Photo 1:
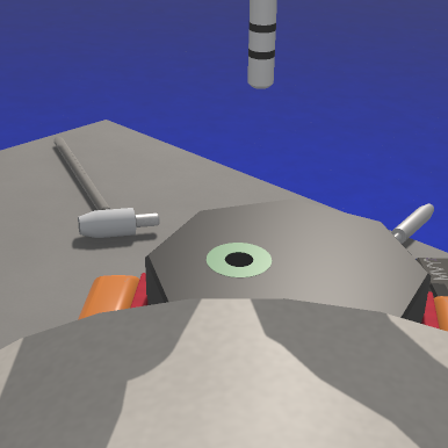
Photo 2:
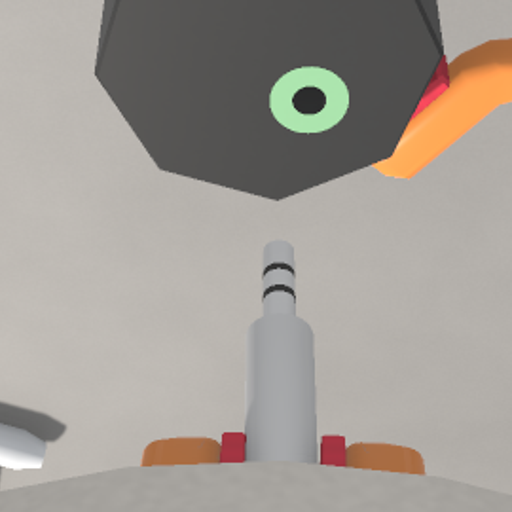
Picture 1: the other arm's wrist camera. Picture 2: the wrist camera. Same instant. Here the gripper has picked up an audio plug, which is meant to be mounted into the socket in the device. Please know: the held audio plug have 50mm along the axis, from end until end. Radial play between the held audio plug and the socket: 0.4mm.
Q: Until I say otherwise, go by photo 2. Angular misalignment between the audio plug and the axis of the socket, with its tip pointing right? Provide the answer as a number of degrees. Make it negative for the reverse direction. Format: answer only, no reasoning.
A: 0
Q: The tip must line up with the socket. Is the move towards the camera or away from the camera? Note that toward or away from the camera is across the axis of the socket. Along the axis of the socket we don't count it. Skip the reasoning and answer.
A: towards
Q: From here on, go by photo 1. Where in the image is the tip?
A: (260, 85)
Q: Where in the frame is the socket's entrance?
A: (239, 259)
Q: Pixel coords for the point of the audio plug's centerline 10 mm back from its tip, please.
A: (263, 11)
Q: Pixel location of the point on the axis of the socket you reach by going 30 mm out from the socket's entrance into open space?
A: (244, 62)
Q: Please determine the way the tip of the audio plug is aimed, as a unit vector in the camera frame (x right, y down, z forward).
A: [-0.02, 0.84, 0.55]
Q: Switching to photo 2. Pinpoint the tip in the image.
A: (278, 248)
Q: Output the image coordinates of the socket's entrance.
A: (309, 100)
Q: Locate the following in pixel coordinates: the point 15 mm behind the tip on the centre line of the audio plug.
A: (279, 344)
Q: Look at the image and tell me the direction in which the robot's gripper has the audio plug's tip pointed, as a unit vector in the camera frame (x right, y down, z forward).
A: [0.01, -0.77, 0.64]
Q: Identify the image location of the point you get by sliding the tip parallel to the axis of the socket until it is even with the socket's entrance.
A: (277, 110)
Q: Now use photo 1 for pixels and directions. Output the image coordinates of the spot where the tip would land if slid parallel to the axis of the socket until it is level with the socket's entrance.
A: (253, 247)
